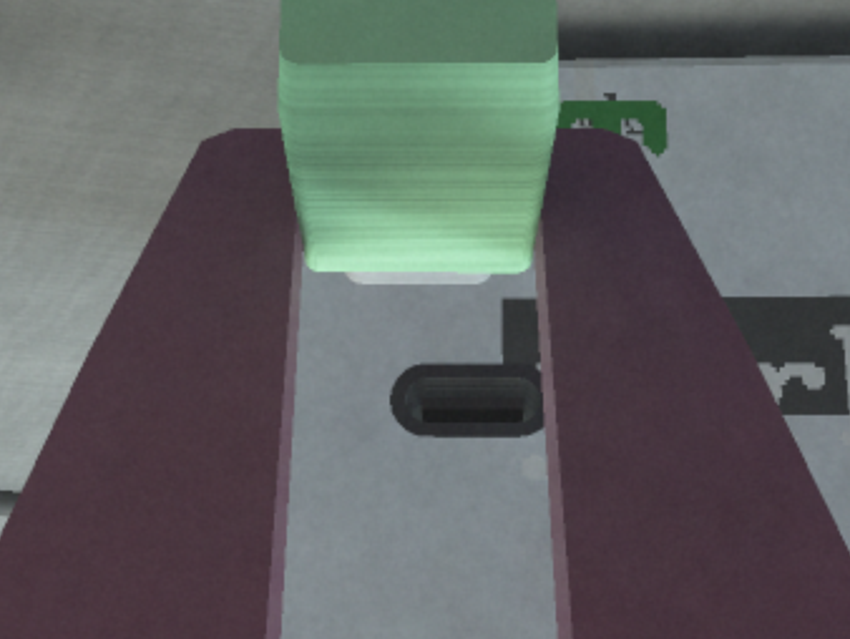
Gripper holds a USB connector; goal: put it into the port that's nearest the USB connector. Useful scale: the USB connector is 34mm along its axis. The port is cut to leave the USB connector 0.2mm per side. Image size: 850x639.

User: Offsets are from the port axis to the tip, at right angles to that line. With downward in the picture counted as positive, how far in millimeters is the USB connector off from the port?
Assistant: -2.6 mm
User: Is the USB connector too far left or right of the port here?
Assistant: left
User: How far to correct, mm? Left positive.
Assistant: -2.7 mm
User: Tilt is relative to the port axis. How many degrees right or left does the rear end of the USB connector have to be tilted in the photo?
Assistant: 2° left.
